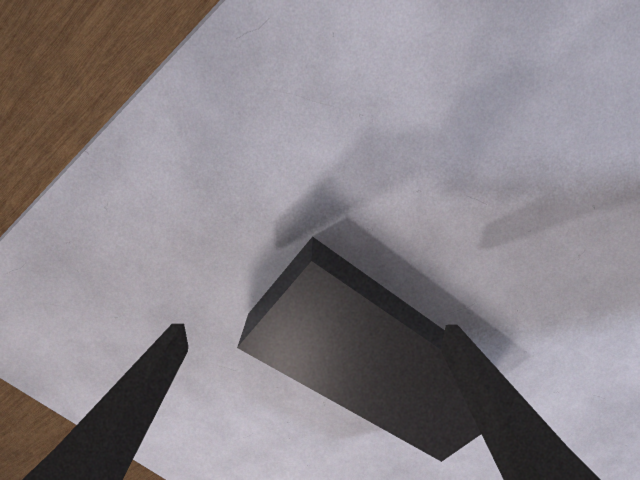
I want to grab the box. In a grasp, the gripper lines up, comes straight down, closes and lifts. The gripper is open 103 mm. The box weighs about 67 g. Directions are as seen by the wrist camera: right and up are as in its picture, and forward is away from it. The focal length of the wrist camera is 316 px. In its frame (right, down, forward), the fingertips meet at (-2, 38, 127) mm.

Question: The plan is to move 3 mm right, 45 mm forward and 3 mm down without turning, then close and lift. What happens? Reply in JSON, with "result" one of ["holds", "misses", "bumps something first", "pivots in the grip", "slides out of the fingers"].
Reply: {"result": "bumps something first"}
